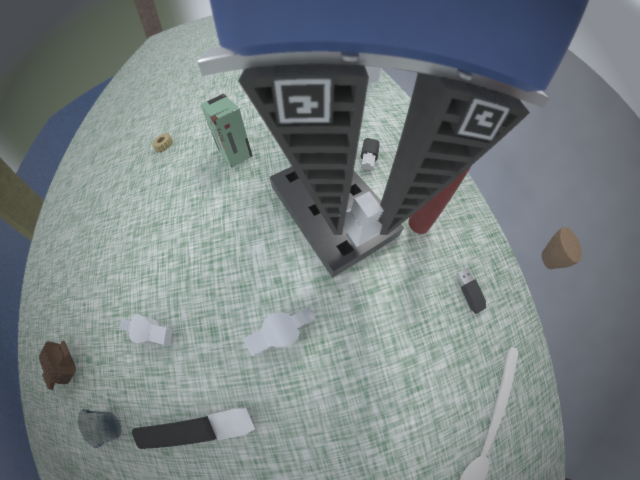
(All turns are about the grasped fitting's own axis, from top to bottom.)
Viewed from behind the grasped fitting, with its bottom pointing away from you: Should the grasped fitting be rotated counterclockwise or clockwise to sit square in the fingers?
clockwise

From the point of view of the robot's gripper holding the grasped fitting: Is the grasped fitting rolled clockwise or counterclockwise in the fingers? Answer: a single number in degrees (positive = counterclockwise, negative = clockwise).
30

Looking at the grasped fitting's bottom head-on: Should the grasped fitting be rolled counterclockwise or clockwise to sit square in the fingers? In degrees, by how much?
counterclockwise, 30 degrees
